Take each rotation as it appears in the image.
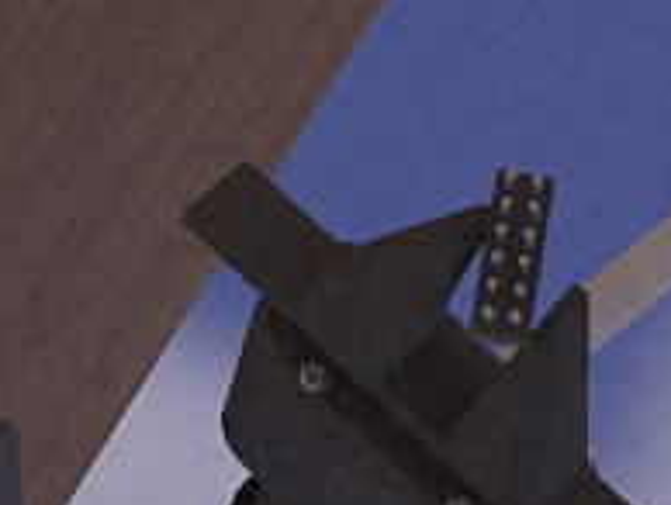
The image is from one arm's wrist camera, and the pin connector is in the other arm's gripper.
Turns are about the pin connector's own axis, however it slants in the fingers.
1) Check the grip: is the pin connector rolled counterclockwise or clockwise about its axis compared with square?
counterclockwise

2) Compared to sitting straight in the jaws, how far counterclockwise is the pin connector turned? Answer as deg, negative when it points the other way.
32

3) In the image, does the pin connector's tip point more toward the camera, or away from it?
toward
